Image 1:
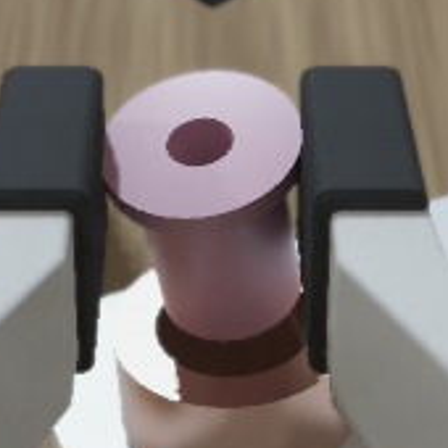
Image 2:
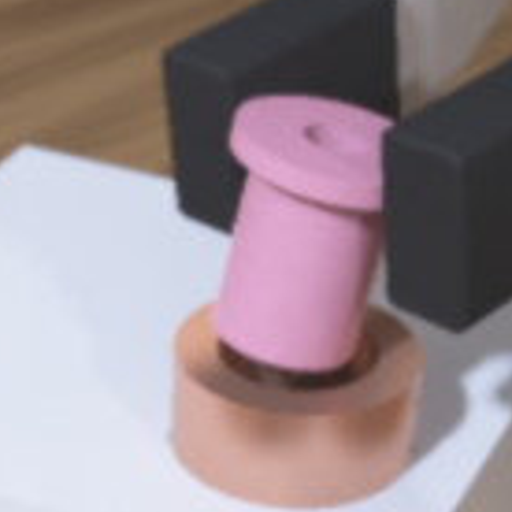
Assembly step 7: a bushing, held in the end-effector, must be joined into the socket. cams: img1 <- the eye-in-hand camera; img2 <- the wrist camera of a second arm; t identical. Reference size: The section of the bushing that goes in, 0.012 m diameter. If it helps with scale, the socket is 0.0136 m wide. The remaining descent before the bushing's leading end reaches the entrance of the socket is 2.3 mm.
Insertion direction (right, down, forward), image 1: [0.06, 0.82, 0.56]
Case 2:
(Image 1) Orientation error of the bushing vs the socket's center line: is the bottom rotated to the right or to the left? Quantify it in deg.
6° right
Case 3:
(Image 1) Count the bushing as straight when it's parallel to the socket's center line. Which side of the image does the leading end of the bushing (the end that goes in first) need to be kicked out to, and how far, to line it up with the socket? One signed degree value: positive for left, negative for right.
6°
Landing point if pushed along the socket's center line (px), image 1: (233, 306)
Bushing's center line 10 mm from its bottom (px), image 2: (313, 223)
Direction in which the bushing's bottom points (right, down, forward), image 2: [-0.22, 0.83, 0.52]
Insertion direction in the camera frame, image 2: [-0.04, 0.82, 0.58]
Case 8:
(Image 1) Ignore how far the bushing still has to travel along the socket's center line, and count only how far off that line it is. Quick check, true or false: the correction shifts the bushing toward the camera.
True
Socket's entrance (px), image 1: (234, 322)
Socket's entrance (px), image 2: (297, 348)
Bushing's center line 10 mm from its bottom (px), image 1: (213, 205)
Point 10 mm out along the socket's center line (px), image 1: (227, 229)
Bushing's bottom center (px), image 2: (282, 332)
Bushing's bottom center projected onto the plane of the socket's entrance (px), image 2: (280, 357)
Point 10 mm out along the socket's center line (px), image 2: (306, 241)
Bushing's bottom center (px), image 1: (231, 285)
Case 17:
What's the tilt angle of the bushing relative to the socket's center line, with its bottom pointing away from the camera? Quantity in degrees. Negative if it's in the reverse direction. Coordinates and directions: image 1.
10
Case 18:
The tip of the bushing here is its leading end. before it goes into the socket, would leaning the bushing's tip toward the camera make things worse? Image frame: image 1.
no
